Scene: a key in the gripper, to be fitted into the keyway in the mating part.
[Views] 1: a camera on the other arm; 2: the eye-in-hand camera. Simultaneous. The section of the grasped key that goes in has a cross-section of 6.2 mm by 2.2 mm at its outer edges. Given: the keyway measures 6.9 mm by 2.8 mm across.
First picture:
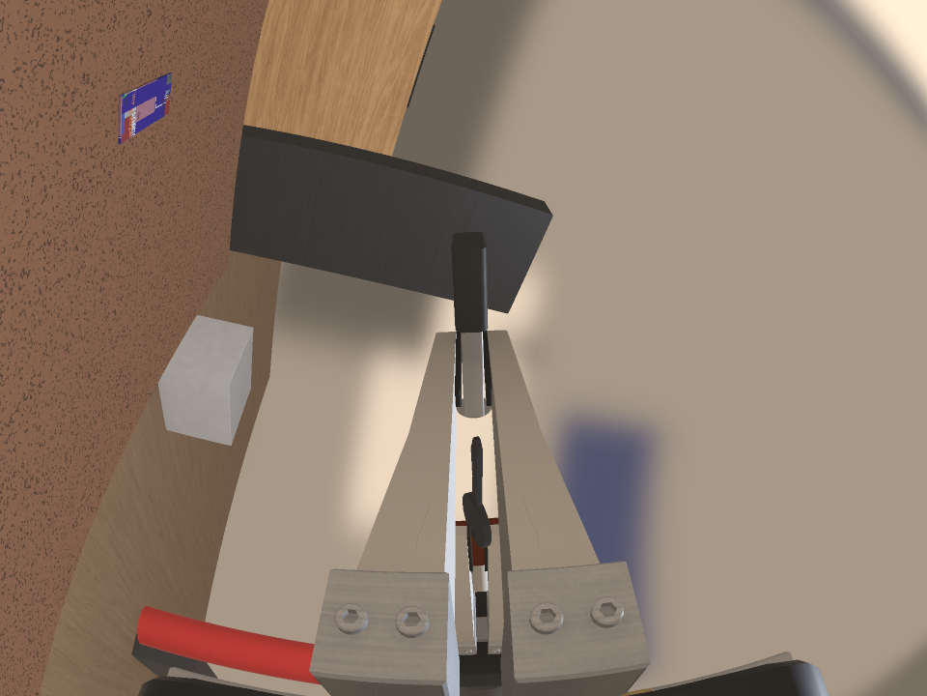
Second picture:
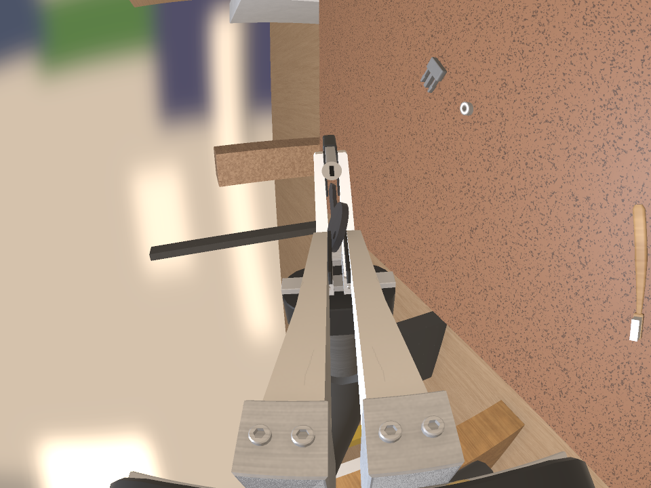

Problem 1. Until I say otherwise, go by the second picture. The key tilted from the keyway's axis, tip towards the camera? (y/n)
yes
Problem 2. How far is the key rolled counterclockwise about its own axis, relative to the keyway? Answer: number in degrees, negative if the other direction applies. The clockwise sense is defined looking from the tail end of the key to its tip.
-22
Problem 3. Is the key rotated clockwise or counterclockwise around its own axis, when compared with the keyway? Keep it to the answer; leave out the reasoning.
clockwise
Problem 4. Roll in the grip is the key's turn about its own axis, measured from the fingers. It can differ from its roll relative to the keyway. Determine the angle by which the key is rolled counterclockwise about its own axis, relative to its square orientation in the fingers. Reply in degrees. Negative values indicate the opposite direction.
-22
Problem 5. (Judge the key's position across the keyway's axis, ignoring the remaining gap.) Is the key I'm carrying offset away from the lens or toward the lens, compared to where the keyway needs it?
It's offset away from the lens.
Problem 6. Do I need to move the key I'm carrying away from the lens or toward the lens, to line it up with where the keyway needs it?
I need to move it toward the lens.
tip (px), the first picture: (476, 438)
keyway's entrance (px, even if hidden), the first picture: (473, 406)
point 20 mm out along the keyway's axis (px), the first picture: (475, 448)
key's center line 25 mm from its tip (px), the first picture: (476, 488)
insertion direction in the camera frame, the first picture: [-0.04, -0.85, -0.52]
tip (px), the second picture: (331, 184)
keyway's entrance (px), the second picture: (331, 170)
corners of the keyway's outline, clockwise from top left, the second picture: (329, 165), (333, 165), (334, 176), (329, 176)
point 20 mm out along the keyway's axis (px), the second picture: (332, 184)
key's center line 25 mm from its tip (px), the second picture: (334, 206)
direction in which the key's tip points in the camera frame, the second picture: [-0.03, -0.60, 0.80]
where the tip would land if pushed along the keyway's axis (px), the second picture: (331, 177)
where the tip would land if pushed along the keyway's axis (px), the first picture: (475, 414)
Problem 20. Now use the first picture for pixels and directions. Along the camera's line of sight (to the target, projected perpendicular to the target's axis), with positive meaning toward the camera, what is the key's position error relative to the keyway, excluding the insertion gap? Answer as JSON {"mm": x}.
{"mm": 4}
